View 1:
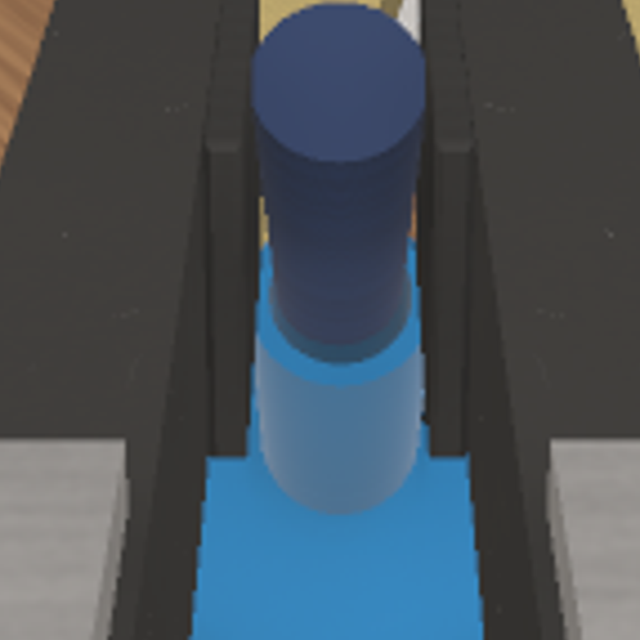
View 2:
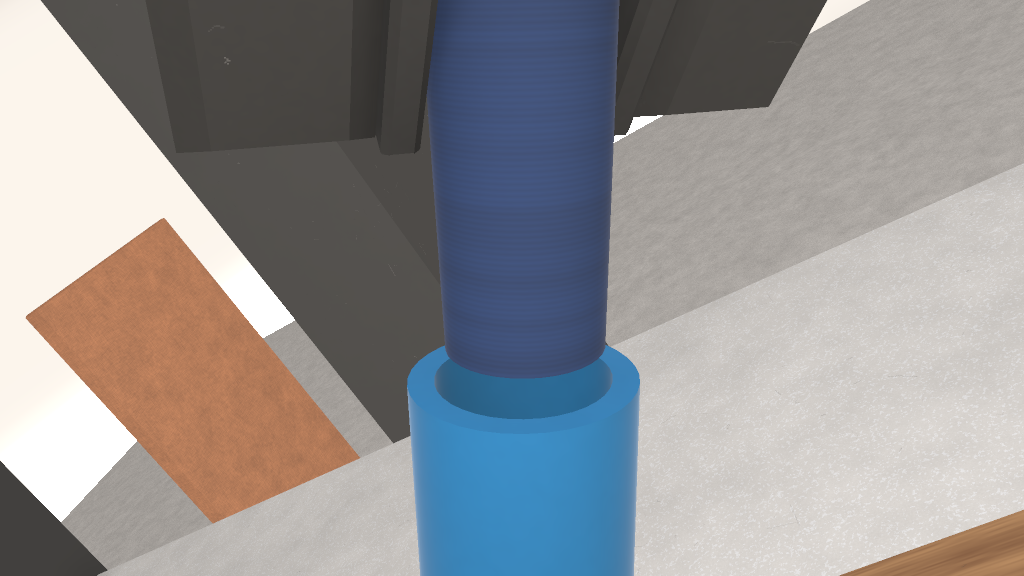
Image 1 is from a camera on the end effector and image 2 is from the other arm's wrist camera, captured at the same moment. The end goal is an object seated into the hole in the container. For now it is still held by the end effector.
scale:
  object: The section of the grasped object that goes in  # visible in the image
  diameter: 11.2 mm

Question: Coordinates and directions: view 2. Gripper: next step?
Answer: It's lined up and straight, so slide it straight in.
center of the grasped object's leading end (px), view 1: [338, 283]
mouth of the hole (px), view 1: [340, 294]
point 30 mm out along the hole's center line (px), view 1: [341, 135]
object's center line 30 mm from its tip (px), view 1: [338, 120]
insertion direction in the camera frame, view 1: [-0.01, 0.57, 0.82]
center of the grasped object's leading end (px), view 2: [525, 343]
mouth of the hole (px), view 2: [523, 376]
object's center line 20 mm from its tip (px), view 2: [519, 25]
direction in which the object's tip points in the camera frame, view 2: [0.02, 0.94, 0.34]
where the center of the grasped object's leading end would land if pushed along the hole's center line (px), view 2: [525, 375]
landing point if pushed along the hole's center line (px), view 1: [338, 293]
